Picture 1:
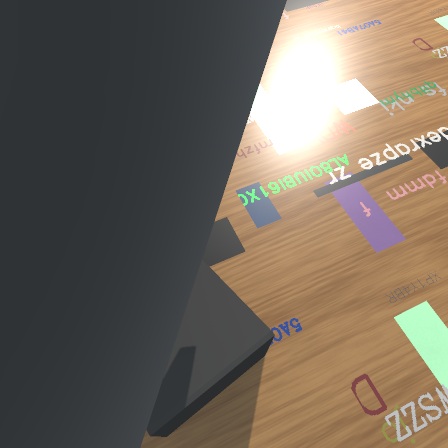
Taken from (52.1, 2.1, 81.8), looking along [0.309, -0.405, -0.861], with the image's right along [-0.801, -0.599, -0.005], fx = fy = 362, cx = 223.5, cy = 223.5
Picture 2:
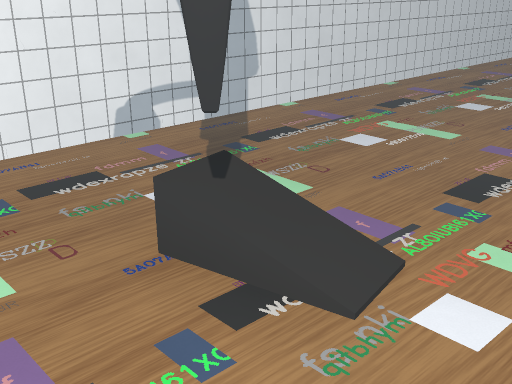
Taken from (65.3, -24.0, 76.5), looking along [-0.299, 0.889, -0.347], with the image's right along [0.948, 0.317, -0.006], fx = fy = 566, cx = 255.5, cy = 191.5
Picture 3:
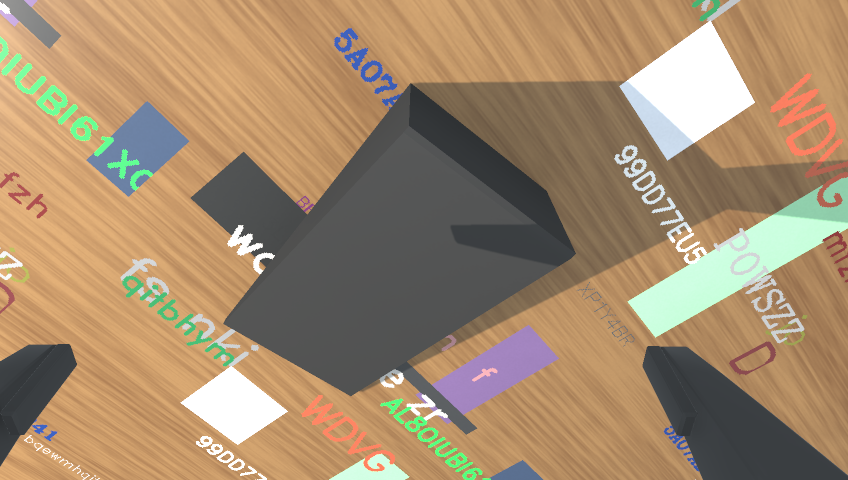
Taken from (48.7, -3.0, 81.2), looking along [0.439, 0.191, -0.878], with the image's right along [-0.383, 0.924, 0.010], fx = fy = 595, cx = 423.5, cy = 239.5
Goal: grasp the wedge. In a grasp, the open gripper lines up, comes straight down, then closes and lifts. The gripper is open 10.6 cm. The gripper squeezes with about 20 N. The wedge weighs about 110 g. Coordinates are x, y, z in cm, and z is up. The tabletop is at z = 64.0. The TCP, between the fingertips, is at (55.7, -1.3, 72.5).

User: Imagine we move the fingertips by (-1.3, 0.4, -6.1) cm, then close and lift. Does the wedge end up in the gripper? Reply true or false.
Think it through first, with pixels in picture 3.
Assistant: Open fingertips: (212, 175) and (607, 178)
Their height above the table: 2.4 cm
Way in: clear.
The fingers overlap it by 1.6 cm from their tips.
They meet a corner or a slope.
That's too steep for friction to hold.
Answer: false

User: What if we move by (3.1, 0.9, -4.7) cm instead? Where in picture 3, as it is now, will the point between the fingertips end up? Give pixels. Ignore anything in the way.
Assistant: (367, 336)

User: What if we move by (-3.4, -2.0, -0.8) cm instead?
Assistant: (321, 141)
